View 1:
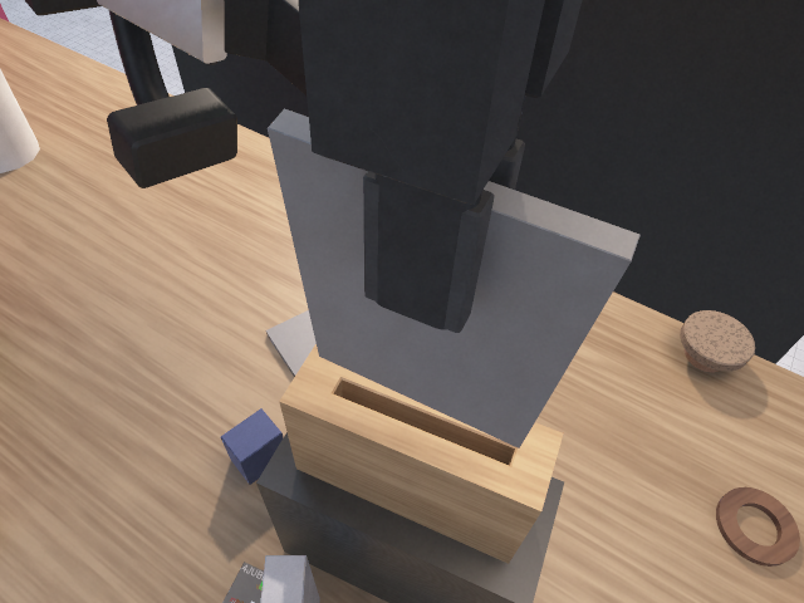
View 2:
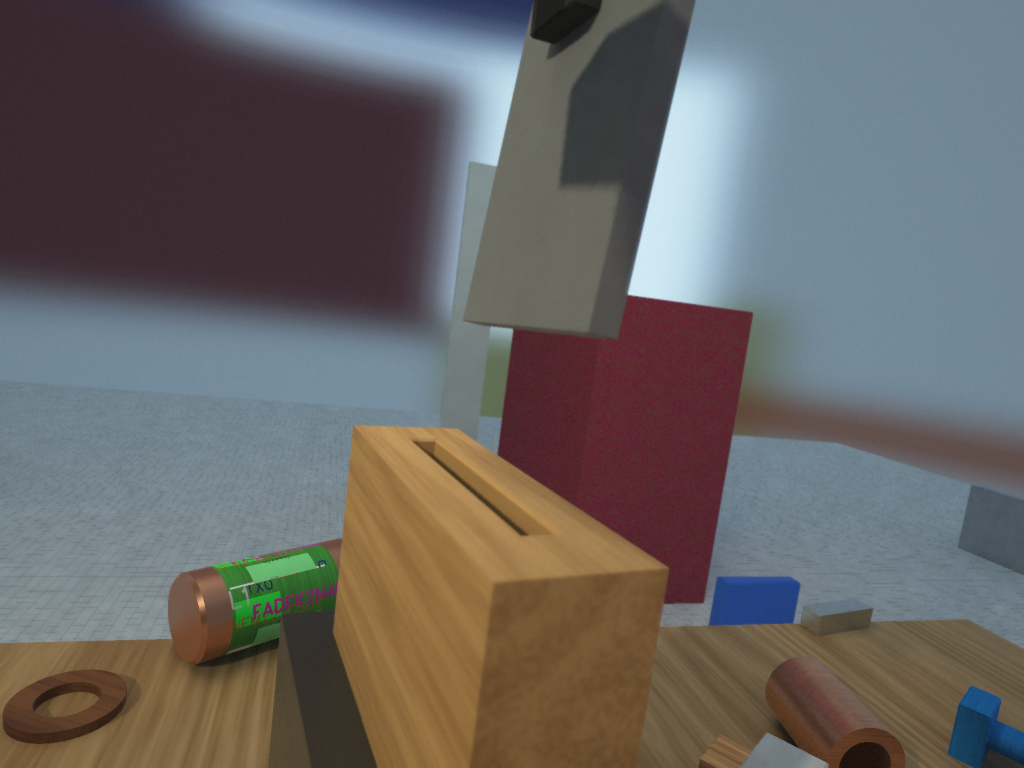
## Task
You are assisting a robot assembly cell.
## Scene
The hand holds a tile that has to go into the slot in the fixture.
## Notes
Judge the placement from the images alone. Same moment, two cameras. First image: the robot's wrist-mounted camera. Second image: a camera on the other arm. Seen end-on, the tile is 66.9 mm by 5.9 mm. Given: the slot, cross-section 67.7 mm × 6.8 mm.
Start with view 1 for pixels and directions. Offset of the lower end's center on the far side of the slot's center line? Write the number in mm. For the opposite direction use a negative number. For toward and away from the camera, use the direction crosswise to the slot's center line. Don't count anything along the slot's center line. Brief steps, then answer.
View 1: lower end at (418, 392), slot at (421, 419)
View 2: lower end at (523, 328), slot at (469, 475)
Let g be the gap along the axis, d the offset away from view 1's camera, and s the offset to the right in view 1
s ≈ -2.0 mm
In view 1 it looks 8.0 mm out along the axis: 0.47 g + 0.88 d + 0.01 s = 8.0
In view 2 it looks 33.0 mm out along the axis: 0.96 g - 0.17 d + 0.21 s = 33.0
Solving: g = 33.3 mm, d = -8.7 mm
Final answer: -8.7
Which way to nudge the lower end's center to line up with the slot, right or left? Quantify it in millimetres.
2.0 mm right
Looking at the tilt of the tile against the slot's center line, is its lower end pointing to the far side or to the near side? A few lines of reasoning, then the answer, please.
If it were straight, the tile would be seen about 30° from end-on
It's seen about 23° from end-on
Its upper end leans 30 - 23 = 7° to the near side, so its lower end points to the far side
Final answer: far side
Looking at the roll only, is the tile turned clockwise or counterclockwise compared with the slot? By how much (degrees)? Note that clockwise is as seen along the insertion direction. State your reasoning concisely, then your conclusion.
Across its lower end, its midline runs from (323, 349) to (522, 439)
Matched to the slot, that would run from (321, 352) to (524, 435)
So it's rolled about 3° clockwise
Final answer: 3 degrees clockwise
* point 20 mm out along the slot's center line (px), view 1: (425, 391)
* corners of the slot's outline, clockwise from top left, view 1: (341, 378), (515, 448), (510, 464), (333, 393)
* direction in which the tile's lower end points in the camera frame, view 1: [0.00, 0.52, 0.85]
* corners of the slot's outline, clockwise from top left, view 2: (411, 438), (435, 439), (557, 532), (523, 534)
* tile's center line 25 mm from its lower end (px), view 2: (548, 216)
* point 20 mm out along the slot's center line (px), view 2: (480, 385)
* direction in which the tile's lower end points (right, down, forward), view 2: [-0.22, 0.97, 0.04]
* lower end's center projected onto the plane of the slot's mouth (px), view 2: (504, 475)
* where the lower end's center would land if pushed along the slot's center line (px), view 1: (413, 440)
